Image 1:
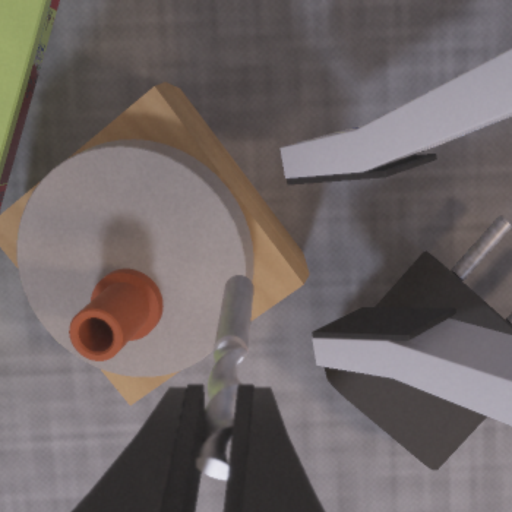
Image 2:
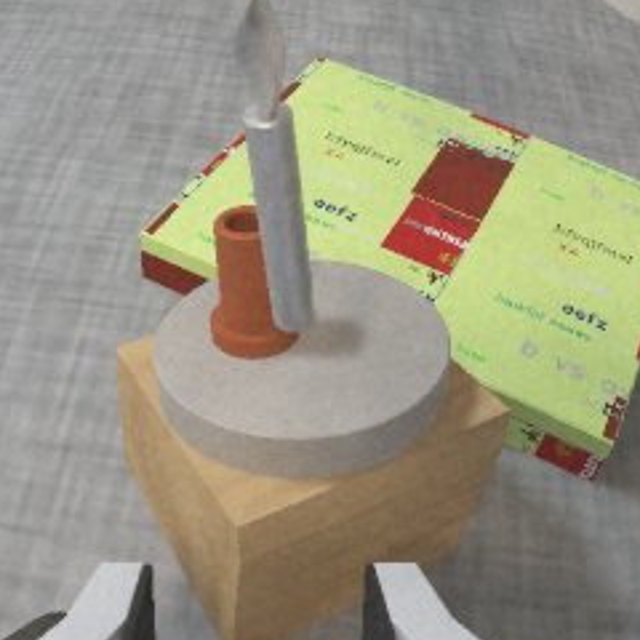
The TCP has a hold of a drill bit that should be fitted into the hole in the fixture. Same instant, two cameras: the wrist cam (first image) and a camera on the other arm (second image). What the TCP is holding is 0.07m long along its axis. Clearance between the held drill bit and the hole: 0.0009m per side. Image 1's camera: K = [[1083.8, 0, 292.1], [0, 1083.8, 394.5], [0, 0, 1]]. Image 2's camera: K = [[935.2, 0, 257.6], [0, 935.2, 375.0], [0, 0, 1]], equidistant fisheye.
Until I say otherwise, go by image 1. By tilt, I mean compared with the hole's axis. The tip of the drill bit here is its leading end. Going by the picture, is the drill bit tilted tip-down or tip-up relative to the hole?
tip-up

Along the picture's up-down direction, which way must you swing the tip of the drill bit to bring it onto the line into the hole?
Downward

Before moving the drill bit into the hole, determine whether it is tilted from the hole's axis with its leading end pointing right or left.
Left

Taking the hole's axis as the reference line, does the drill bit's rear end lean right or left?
Right

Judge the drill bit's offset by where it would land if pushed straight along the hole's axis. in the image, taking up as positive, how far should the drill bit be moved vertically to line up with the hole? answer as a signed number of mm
-11.9 mm

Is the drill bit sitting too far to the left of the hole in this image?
No

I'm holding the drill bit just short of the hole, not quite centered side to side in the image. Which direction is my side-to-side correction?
Leftward.
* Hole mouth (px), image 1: (95, 335)
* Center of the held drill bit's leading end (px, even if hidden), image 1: (239, 288)
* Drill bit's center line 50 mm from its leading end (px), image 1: (223, 402)
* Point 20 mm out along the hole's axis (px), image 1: (57, 372)
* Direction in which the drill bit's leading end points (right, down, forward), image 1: [0.00, -0.42, 0.91]
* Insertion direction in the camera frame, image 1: [0.17, -0.37, 0.91]
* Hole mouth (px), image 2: (247, 220)
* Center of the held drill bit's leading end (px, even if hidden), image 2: (295, 320)
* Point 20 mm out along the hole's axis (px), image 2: (239, 101)
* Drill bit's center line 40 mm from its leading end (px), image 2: (256, 37)
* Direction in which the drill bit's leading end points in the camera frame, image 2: [0.12, 0.66, 0.74]
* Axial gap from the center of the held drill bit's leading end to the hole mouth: 2.5 mm
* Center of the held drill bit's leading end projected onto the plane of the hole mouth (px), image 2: (295, 336)
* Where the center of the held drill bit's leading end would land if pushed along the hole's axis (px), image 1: (242, 284)

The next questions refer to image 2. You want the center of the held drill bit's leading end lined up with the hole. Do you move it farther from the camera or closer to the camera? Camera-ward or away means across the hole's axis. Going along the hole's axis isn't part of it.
Farther

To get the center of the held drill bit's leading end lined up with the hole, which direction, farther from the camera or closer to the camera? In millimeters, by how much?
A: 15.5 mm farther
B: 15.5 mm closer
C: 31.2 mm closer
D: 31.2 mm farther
D
